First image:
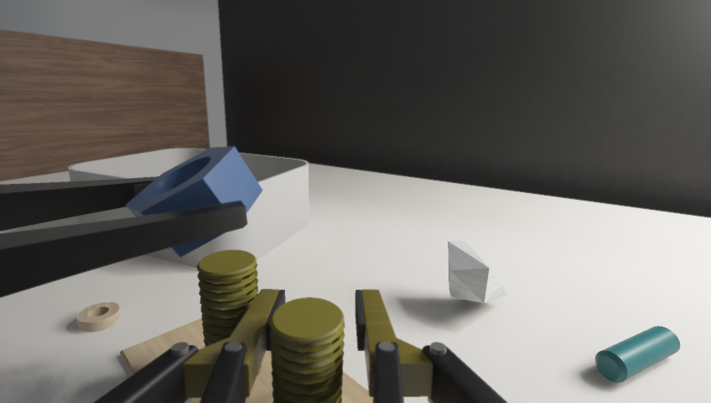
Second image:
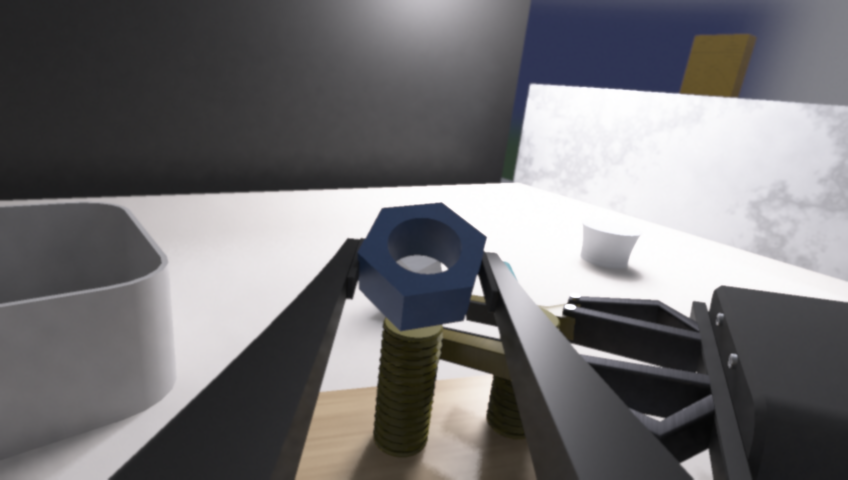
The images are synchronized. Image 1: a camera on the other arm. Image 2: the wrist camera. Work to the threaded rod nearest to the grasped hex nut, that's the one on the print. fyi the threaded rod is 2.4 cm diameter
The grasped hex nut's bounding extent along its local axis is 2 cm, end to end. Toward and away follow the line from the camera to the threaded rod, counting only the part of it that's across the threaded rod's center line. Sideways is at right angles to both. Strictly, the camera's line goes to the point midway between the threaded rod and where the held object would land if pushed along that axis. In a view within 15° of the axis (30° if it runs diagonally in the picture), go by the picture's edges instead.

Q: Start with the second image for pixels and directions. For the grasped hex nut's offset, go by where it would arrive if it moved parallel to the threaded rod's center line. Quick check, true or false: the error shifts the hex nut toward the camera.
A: True
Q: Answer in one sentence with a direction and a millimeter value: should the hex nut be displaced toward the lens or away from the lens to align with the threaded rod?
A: It should be displaced 4 mm away from the lens.
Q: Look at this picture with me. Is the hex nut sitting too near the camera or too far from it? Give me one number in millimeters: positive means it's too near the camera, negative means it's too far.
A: +4 mm
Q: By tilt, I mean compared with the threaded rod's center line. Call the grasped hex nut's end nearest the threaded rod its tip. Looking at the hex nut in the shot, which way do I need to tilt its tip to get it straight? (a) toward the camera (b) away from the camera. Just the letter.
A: a
